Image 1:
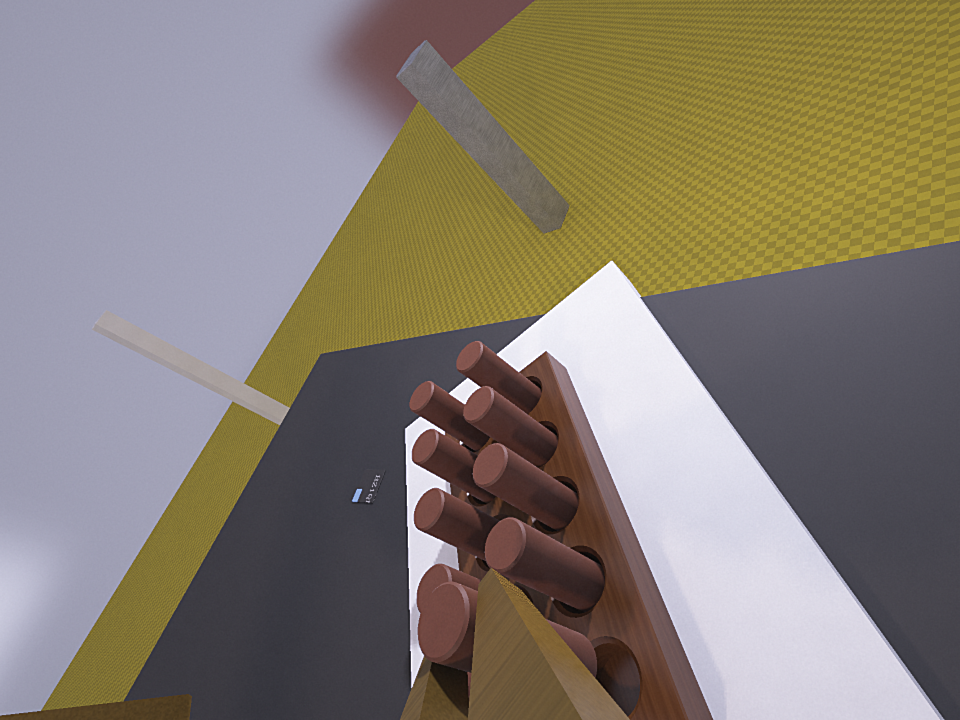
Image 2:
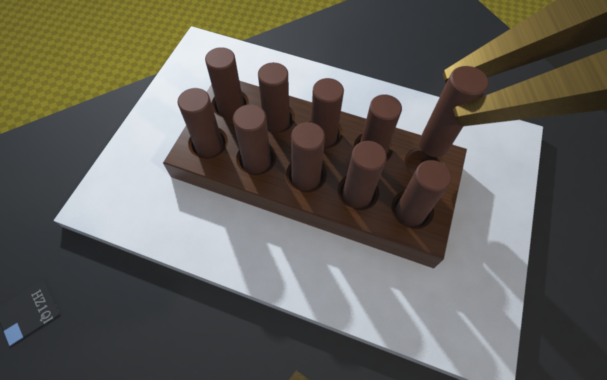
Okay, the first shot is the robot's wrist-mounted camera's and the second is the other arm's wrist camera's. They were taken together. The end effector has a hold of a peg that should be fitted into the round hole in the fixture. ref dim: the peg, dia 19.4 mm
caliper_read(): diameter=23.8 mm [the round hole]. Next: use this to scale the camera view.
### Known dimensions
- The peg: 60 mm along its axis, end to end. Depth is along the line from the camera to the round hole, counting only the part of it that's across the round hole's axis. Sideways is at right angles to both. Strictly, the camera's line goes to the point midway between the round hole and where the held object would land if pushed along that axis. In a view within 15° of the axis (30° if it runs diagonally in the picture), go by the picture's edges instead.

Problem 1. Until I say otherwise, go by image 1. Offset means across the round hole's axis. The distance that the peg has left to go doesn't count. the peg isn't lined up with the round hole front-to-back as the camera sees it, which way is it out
forward, toward the camera
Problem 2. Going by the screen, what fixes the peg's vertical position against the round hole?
Bring it lower
